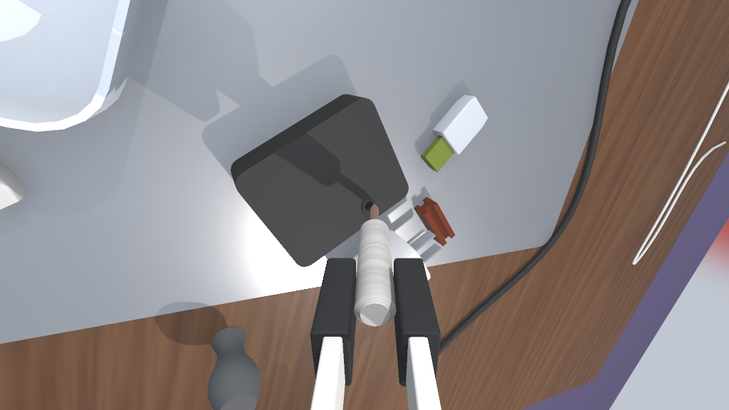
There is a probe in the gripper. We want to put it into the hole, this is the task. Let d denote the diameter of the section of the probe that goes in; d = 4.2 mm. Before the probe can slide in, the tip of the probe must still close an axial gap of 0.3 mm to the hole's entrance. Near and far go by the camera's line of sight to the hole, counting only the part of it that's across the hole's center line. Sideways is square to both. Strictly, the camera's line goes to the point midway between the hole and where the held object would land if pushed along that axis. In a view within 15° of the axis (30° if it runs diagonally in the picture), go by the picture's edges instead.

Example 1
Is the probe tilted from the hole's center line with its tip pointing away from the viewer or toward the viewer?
away
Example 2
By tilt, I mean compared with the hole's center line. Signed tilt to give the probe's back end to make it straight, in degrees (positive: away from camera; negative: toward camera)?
+20°
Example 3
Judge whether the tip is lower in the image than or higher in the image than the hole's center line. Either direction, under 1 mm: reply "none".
higher
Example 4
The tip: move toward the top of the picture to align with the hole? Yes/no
no
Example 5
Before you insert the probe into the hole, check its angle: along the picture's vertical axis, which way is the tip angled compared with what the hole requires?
Up
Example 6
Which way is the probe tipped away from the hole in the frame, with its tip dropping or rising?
rising
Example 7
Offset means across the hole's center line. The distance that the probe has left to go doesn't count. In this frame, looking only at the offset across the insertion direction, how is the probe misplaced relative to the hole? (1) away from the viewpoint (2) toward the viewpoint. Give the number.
1
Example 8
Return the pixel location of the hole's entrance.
[369, 206]
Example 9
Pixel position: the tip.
[374, 204]
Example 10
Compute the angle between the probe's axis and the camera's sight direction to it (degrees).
25
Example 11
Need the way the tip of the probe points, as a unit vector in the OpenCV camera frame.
[0.02, -0.42, 0.91]
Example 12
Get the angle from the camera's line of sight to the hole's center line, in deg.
36
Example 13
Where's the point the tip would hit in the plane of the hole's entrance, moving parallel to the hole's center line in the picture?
[374, 204]
